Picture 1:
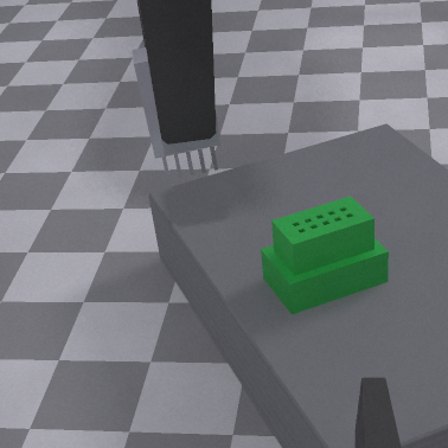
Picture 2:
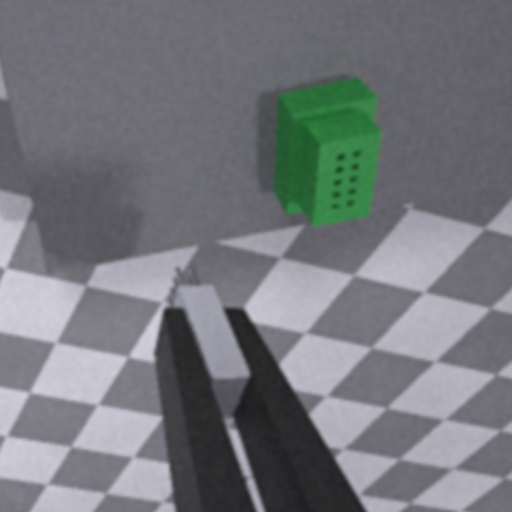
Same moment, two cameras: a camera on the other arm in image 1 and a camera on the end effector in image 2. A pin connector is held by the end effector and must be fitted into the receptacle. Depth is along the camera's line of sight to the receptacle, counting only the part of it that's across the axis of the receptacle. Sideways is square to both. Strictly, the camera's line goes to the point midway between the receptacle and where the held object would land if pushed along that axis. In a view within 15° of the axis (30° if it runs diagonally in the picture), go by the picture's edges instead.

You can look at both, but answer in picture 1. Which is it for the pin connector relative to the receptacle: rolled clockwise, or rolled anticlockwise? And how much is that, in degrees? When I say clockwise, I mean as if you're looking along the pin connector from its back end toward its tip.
13° clockwise

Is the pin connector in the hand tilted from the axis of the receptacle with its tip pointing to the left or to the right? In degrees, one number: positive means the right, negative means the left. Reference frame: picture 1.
2

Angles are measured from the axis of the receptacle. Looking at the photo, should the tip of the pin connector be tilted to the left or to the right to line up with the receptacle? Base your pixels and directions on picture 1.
To the left.

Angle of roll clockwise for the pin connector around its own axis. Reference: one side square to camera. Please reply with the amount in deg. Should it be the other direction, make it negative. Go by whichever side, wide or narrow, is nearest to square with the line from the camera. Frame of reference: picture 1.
-1

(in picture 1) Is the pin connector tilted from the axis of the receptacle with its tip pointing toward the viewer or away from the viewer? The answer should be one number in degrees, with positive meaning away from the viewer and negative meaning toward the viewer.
2

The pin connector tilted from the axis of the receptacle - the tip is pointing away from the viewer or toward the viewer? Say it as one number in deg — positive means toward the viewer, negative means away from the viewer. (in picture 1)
-2

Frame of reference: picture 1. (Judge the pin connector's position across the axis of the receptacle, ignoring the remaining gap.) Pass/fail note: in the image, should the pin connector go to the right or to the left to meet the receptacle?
To the right

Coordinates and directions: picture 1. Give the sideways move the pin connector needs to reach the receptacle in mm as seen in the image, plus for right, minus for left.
+25.2 mm

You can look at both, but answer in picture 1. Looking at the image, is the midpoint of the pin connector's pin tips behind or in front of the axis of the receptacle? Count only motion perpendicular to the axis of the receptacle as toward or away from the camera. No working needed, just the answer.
Behind

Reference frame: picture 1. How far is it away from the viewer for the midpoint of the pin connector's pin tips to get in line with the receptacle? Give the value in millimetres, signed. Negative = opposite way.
-21.5
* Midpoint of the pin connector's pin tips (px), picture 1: [191, 171]
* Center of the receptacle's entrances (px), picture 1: [322, 219]
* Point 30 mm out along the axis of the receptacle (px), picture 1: [317, 67]
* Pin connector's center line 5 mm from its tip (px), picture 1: [187, 150]
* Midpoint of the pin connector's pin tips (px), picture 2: [178, 288]
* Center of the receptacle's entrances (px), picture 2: [345, 181]
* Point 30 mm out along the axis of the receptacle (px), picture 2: [434, 301]
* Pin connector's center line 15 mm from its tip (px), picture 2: [200, 348]
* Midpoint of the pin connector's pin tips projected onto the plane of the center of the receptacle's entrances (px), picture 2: [176, 283]
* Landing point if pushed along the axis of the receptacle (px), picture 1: [192, 176]

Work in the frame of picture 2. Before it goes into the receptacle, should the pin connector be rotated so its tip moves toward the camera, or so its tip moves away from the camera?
It should be rotated so its tip moves away from the camera.

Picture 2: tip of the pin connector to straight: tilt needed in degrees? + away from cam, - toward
+3°
